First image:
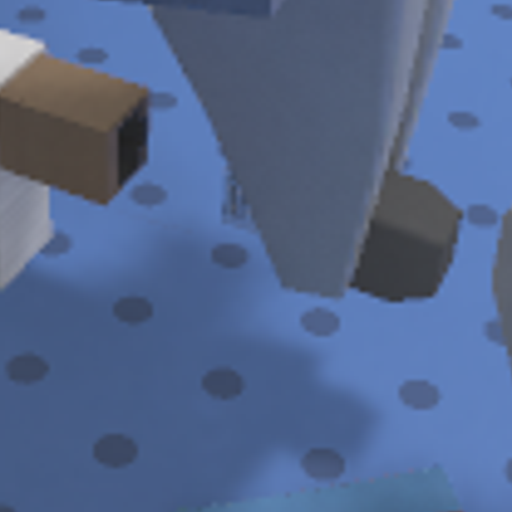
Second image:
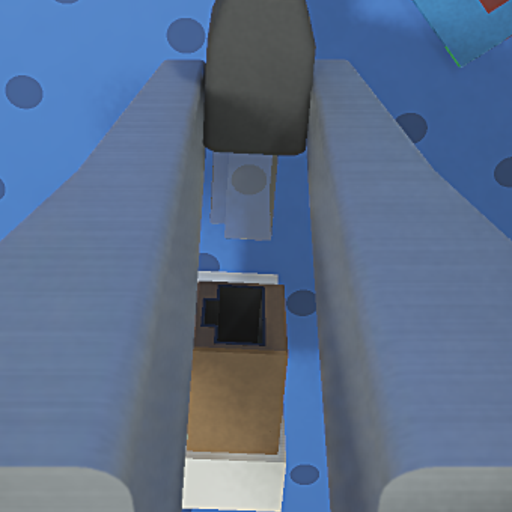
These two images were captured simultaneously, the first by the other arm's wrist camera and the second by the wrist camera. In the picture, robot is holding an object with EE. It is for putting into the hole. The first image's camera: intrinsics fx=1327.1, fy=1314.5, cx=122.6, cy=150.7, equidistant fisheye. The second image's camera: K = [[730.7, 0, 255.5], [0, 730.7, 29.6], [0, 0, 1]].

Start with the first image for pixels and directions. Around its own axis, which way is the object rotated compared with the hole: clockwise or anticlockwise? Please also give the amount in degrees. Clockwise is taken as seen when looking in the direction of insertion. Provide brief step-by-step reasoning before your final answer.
Across its tip, its midline runs from [229, 210] to [233, 153]
Matched to the hole, that would run from [229, 210] to [233, 153]
So it's rolled about 0°
=> 0°

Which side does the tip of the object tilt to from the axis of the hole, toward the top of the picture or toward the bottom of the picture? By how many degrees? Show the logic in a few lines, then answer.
Tip at [231, 182]
30 mm back along its center line: [409, 242]
If it were straight, that would be at [409, 242]
The difference has a component of 0.7 px toward the top of the picture
At about 6.56 px/mm, that's 0.7 / 6.56 = 0.1 mm
Its back end leans asin(0.1 / 30) = 0° that way
=> 0°

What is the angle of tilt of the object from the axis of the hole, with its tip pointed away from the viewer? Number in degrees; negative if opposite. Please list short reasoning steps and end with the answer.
If it were straight, the object would be seen about 72° from end-on
It's seen about 72° from end-on
Its back end leans 72 - 72 = 0°
=> 0
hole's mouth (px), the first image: [129, 147]
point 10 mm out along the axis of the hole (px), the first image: [183, 165]
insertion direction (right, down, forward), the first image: [-0.87, -0.30, 0.39]
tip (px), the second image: [247, 215]
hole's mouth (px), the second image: [240, 313]
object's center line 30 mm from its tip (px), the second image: [260, 28]
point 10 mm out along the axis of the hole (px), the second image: [244, 262]
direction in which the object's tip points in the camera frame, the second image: [-0.06, 0.93, 0.37]
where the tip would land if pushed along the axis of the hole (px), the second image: [240, 313]
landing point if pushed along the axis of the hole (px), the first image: [128, 147]
